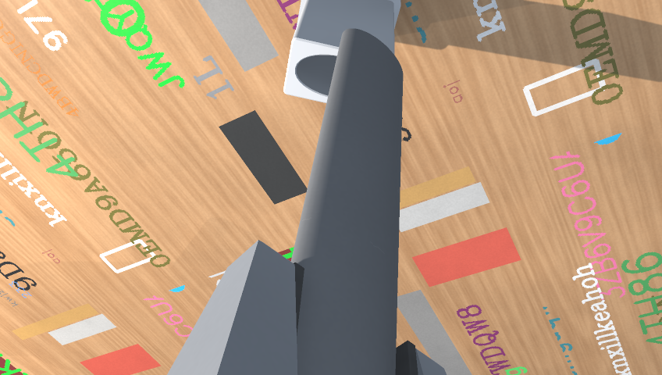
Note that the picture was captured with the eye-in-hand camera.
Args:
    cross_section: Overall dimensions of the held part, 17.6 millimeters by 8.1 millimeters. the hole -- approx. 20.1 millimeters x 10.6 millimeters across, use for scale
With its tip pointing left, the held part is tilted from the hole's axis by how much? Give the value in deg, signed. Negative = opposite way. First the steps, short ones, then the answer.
Tip at (372, 57)
50 mm back along its center line: (355, 202)
If it were straight, that would be at (365, 193)
The difference has a component of 8.1 px left
At about 6.5 px/mm, that's 8.1 / 6.5 = 1.2 mm
Its back end leans asin(1.2 / 50) = 1° that way, so its tip points right
Final answer: -1
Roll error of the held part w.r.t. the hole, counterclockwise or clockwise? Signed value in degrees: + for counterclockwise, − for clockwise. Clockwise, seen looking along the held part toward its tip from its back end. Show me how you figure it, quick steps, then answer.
Across its tip, its midline runs from (344, 31) to (399, 82)
Matched to the hole, that would run from (335, 48) to (410, 66)
So it's rolled about 31° clockwise
Final answer: -31
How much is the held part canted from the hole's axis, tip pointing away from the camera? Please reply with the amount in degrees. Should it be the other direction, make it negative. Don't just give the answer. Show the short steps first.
Tip at (372, 57)
50 mm back along its center line: (355, 202)
If it were straight, that would be at (365, 193)
The difference has a component of 11.1 px away from the camera
At about 5.16 px/mm, that's 11.1 / 5.16 = 2.2 mm
Its back end leans asin(2.2 / 50) = 3° that way, so its tip points towards the camera
Final answer: -3
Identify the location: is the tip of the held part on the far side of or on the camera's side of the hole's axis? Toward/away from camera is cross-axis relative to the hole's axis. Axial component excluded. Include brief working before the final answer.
Tip at (372, 57), hole at (337, 78)
Gap along the axis ≈ 4.2 mm
Pushed straight in, it lands at (373, 50)
Its miss has a component of 31.7 px towards the camera
Scale that way ≈ 4.01 px/mm
Offset = 31.7 / 4.01 = 7.9 mm
Final answer: Camera's side
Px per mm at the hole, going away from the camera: 3.9
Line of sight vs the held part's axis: 26 degrees
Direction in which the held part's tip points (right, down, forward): [0.11, -0.62, 0.77]
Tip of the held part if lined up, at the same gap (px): (336, 86)
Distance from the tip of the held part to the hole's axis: 10.9 mm
